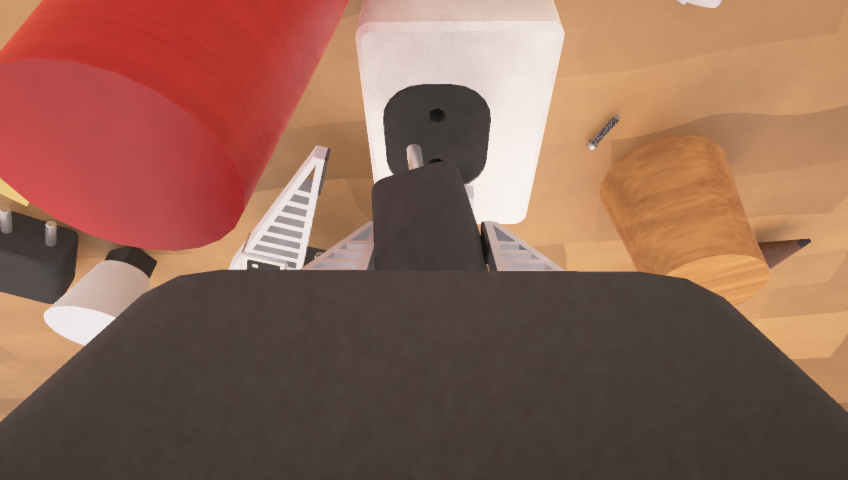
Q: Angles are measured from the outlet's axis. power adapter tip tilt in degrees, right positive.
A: -7
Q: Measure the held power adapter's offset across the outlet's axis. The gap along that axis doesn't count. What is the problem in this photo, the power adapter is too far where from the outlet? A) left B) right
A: A
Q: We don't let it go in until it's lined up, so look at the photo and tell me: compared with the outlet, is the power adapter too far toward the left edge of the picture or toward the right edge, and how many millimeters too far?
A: Toward the left edge, 4.2 mm
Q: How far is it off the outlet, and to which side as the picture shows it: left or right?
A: 4.2 mm to the left
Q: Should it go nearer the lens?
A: Yes
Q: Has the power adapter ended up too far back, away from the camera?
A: Yes
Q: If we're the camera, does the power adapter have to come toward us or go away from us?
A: toward us
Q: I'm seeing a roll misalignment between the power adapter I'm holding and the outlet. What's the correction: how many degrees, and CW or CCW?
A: 16° CW
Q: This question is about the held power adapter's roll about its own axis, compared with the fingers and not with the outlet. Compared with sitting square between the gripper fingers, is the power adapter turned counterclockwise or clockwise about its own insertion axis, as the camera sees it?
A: Counterclockwise
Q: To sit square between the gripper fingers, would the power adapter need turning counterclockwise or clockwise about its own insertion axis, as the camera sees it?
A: Clockwise
